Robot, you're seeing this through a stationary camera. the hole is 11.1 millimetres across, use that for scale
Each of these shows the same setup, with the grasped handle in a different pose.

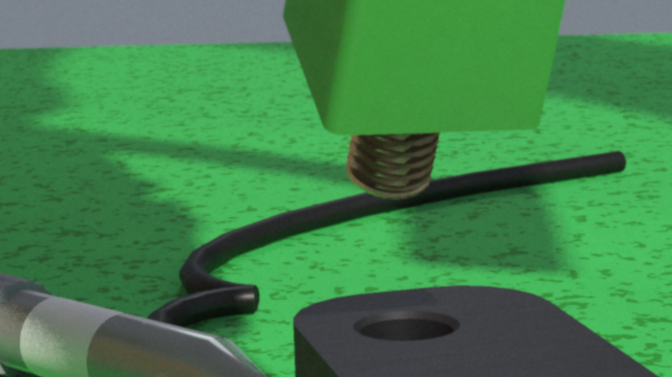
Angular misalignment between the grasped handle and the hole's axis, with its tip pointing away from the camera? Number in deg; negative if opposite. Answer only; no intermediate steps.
26
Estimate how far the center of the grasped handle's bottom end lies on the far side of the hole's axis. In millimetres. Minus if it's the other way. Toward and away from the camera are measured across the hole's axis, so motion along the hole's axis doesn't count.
-4.5
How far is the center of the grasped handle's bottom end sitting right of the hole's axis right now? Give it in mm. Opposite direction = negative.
-1.7
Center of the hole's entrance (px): (406, 325)
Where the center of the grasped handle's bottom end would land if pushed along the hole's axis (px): (391, 336)
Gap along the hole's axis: 19.1 mm

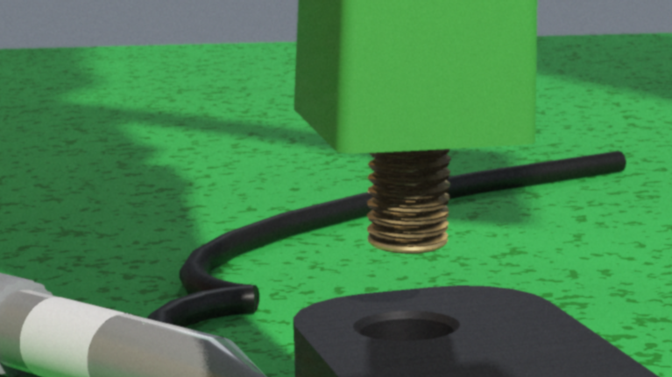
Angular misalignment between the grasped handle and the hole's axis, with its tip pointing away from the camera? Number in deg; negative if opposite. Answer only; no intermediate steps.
4
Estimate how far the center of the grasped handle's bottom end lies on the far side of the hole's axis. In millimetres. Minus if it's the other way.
6.4
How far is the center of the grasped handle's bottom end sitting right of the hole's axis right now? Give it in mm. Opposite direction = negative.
0.3
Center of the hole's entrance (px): (406, 325)
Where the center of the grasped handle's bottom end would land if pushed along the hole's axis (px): (408, 310)
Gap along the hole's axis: 8.5 mm

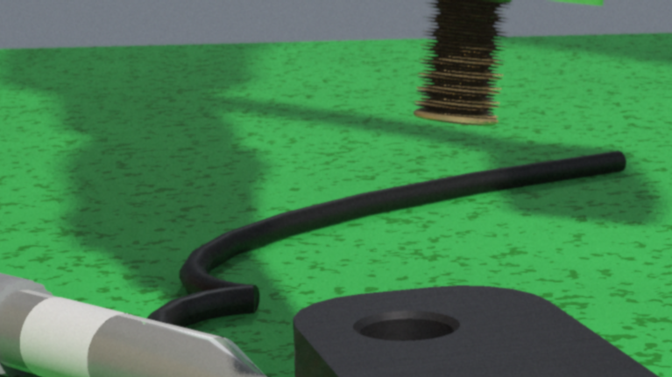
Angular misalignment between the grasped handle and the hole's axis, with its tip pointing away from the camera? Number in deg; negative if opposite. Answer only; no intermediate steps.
-5
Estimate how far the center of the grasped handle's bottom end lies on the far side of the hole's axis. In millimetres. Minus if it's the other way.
-2.1
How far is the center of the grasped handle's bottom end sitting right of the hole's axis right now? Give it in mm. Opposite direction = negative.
6.0
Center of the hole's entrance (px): (406, 325)
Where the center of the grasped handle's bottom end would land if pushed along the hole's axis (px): (458, 329)
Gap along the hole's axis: 24.6 mm

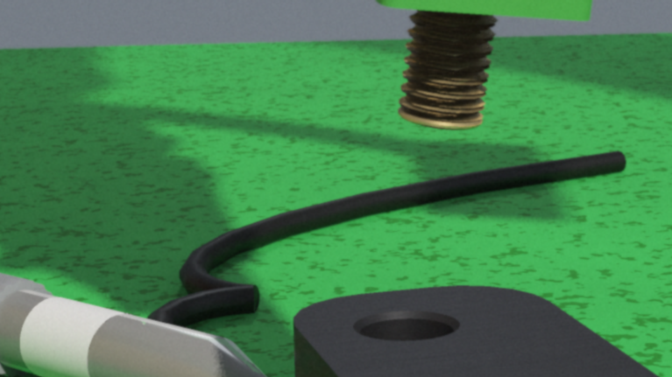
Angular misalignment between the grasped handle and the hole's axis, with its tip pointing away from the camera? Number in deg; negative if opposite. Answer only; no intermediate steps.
4
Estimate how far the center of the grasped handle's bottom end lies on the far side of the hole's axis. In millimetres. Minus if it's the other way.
-1.9
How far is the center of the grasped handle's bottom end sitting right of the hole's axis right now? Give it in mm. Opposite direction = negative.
4.3
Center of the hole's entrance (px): (406, 325)
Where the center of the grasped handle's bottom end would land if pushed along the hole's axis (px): (443, 329)
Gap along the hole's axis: 24.8 mm

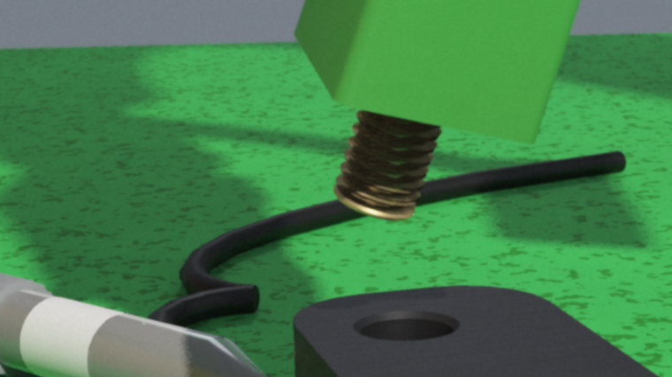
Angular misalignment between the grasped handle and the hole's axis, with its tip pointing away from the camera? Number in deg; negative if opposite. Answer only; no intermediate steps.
9
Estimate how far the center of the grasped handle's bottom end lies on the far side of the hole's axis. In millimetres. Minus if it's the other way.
-2.6
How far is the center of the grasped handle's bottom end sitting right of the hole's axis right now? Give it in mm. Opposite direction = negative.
-3.6
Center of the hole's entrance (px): (406, 325)
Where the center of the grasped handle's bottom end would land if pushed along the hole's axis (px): (376, 332)
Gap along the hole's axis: 15.4 mm

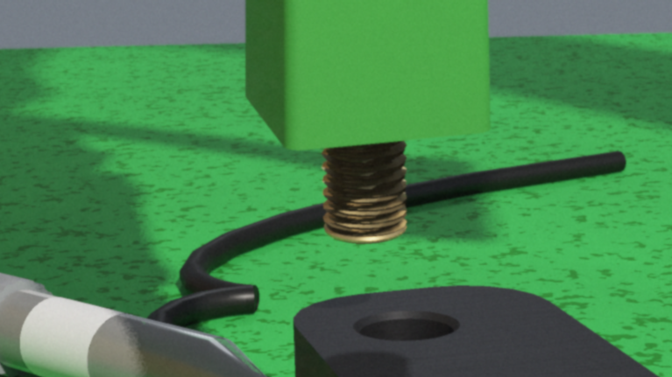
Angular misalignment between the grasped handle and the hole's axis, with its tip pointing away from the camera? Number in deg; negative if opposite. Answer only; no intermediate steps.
8
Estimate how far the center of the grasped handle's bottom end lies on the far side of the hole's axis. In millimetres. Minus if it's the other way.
2.3
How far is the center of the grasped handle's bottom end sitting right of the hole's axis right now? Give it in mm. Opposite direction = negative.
-4.6
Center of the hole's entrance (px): (406, 325)
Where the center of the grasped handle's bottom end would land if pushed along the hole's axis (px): (367, 320)
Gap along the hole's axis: 11.1 mm

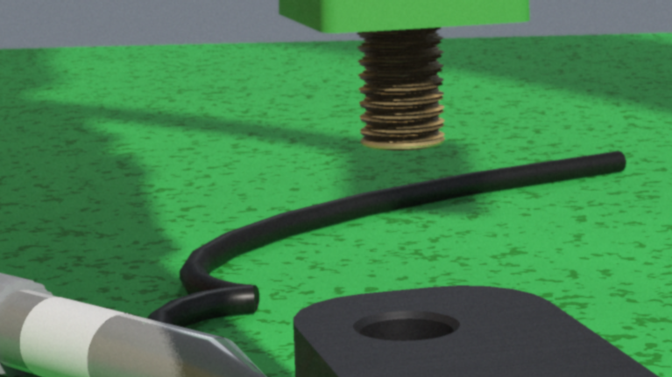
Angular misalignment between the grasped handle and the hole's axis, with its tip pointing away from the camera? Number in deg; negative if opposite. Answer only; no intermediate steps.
0
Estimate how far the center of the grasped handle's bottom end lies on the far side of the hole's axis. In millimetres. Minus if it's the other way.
0.0
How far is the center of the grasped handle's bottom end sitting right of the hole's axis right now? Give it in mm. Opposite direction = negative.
0.0
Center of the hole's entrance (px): (406, 325)
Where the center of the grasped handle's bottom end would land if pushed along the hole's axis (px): (406, 325)
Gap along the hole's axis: 21.7 mm

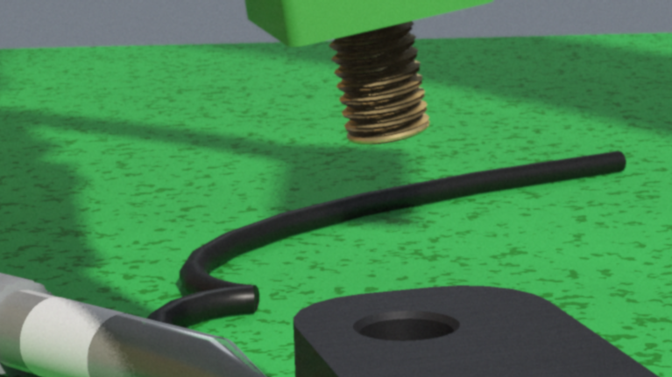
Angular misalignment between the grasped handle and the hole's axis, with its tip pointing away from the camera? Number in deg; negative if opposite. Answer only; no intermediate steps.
5
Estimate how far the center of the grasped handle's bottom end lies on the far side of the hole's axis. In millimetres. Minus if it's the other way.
-0.1
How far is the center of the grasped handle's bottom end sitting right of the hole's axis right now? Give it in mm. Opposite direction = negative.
-1.6
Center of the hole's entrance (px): (406, 325)
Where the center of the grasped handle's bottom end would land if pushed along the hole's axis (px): (393, 325)
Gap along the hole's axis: 23.1 mm
